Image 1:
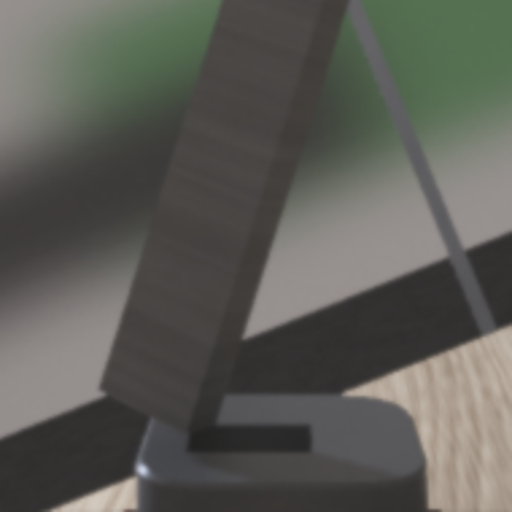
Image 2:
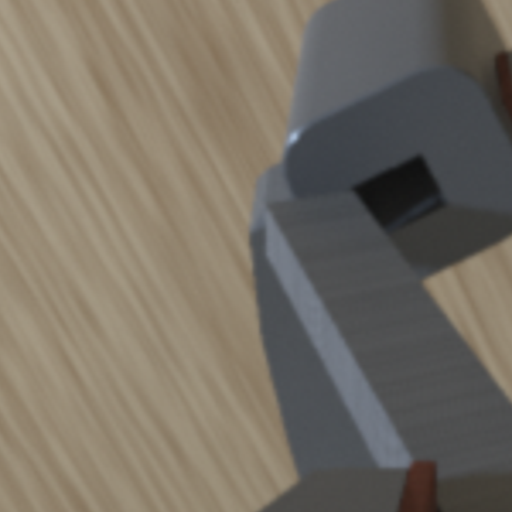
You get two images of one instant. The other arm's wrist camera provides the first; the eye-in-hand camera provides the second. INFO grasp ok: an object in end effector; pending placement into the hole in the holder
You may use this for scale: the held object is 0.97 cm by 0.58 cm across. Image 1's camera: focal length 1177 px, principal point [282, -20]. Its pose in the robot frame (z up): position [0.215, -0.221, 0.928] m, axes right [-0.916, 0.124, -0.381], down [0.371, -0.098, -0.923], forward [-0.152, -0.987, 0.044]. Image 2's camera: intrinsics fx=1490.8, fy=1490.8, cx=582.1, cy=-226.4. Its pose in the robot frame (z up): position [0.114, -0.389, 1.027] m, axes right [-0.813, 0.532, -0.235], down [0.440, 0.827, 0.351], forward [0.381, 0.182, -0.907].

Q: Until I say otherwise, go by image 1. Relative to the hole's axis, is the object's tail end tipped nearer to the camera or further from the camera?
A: Nearer

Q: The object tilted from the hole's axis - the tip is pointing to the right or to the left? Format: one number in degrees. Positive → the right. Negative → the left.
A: -18

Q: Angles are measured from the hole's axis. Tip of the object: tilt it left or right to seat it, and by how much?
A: Right by 18°

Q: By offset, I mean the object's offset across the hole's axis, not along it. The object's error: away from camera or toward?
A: Away from the camera.

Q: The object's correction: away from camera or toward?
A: Toward the camera.

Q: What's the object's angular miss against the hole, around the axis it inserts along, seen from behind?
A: 25 degrees clockwise

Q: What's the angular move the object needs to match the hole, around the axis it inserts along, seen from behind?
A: 25 degrees counterclockwise

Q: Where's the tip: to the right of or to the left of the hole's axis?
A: Left

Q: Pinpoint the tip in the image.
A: [157, 406]

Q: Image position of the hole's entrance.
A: [250, 437]

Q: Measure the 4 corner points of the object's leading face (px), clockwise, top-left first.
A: [97, 389], [131, 380], [216, 423], [185, 435]

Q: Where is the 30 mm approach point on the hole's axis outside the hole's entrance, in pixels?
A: [250, 101]

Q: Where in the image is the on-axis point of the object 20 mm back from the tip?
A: [223, 198]

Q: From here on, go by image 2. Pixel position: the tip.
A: [309, 222]

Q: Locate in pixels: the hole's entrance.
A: [391, 200]

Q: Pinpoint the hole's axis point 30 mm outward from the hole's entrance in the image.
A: [389, 354]

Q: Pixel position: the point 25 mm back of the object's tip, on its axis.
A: [367, 312]

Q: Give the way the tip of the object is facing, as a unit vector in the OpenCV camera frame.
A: [-0.39, -0.07, 0.92]

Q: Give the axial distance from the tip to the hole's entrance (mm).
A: 1.9

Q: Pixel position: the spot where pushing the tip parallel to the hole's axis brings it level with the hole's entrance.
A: [310, 213]

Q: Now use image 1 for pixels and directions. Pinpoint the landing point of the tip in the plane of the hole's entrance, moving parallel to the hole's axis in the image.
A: [157, 427]

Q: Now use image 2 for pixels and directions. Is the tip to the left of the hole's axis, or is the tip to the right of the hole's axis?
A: Left

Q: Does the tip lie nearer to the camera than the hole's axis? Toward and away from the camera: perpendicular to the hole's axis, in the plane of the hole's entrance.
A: No

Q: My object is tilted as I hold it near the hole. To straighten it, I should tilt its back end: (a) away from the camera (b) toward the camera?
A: a

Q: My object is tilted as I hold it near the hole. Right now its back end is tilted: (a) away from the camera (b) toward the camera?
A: b
